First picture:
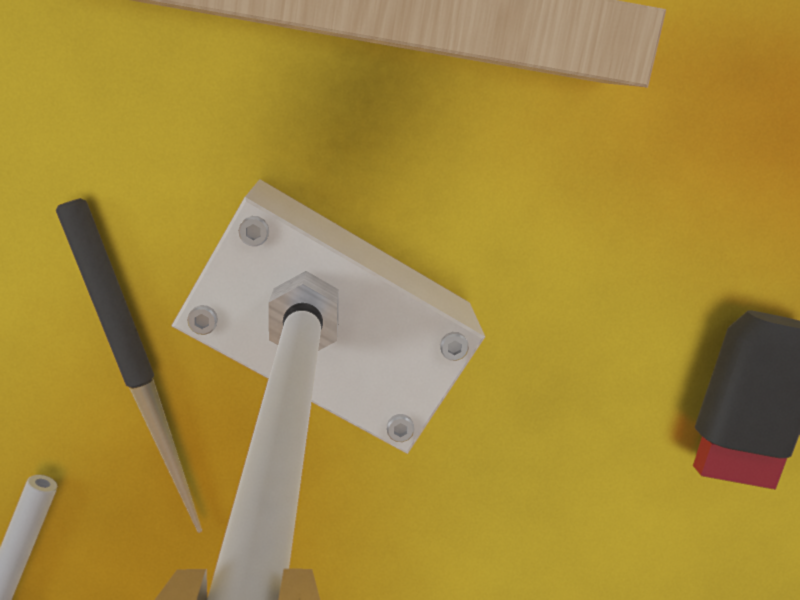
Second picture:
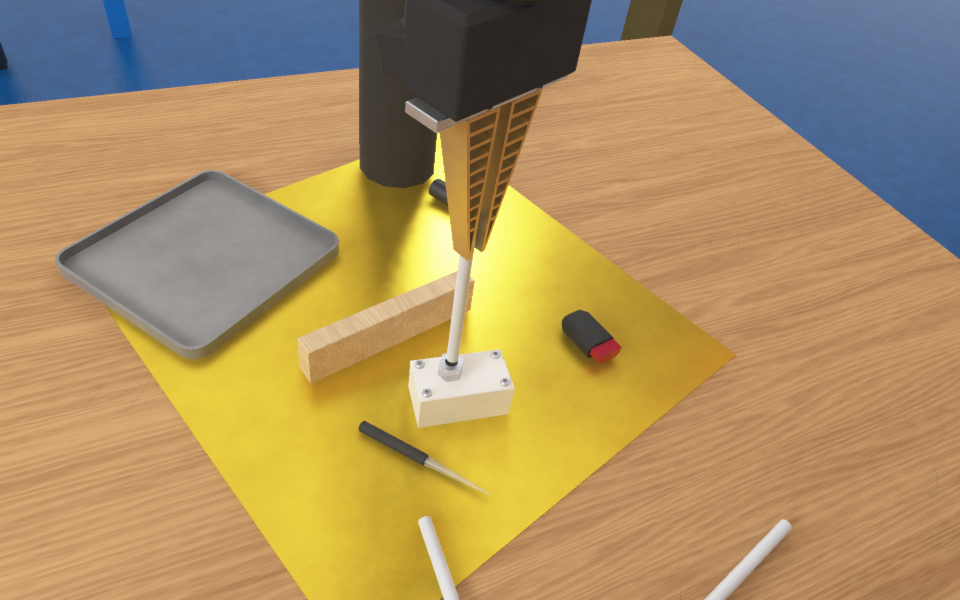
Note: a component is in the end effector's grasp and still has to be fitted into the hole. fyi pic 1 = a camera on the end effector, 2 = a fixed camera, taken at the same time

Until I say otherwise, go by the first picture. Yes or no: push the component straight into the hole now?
Yes. It's lined up and straight, so slide it straight in.
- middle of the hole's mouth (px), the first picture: (302,322)
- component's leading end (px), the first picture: (302,328)
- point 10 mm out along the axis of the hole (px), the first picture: (299,336)
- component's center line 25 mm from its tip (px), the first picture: (293,369)
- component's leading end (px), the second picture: (452,358)
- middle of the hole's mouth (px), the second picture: (451,361)
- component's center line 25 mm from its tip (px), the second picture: (455,332)
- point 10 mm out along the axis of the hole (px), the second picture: (452,351)
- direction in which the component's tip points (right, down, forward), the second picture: [-0.11, 0.70, 0.70]
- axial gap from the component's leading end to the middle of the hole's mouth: 3.9 mm
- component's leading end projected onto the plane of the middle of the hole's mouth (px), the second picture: (452,361)
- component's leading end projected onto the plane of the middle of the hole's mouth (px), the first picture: (303,323)
